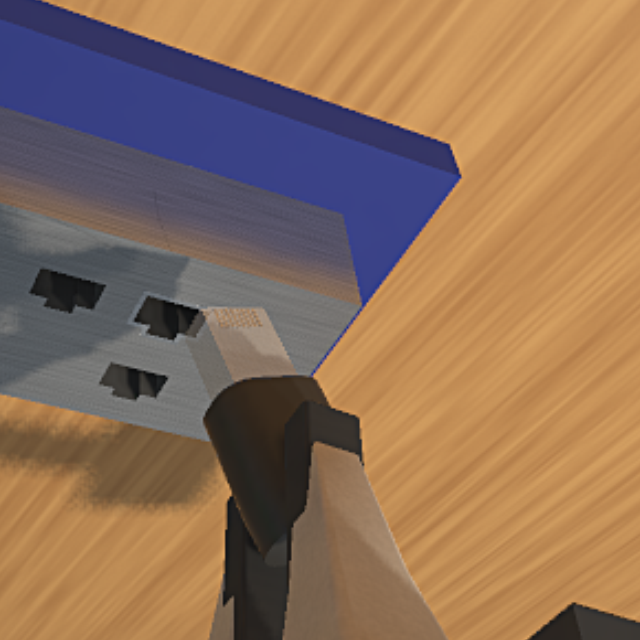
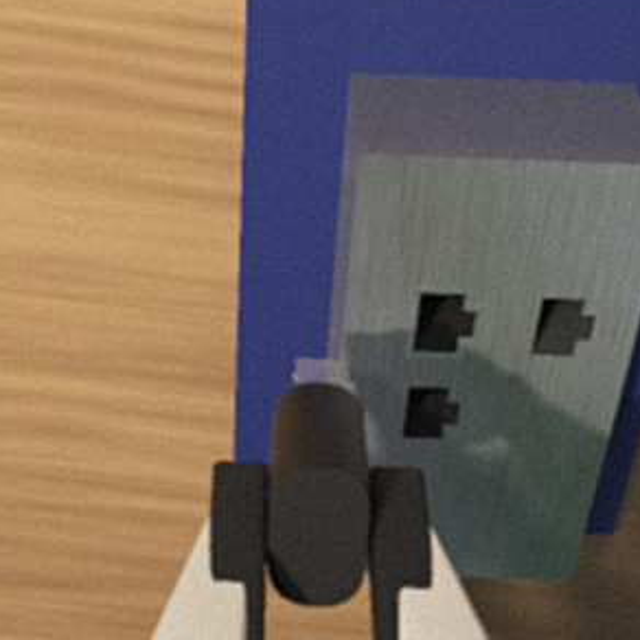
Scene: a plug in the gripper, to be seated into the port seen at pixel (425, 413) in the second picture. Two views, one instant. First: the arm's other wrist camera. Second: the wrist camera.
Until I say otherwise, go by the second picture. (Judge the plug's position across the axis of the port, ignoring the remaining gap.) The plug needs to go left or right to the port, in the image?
Right

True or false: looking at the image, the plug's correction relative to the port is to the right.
True

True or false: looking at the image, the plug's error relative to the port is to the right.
False

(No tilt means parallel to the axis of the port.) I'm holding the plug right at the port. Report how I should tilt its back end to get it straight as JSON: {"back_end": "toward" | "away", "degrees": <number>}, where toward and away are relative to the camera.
{"back_end": "away", "degrees": 19}

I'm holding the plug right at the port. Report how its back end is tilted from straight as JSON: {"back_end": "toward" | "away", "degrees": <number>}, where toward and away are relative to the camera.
{"back_end": "toward", "degrees": 19}

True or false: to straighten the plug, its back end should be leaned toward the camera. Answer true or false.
false

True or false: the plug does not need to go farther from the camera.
False

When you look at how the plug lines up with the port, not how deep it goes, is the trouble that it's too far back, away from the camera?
No
